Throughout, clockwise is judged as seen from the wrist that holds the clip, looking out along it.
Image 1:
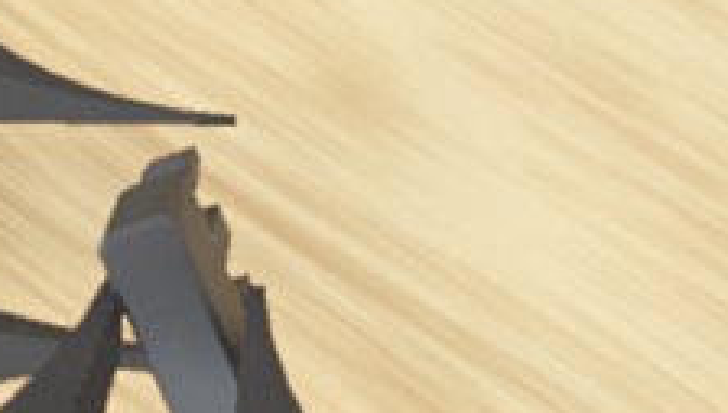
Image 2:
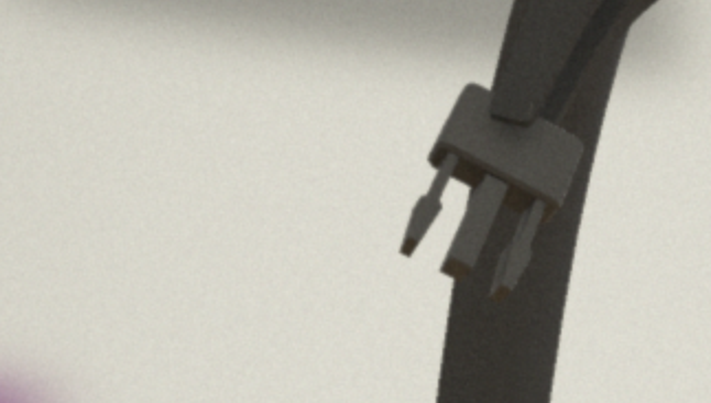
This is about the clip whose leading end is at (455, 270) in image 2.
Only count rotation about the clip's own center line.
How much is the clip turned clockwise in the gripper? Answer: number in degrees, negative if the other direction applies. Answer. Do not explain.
-23.6
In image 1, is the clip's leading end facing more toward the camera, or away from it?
Away
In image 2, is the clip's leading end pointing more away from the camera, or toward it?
Toward
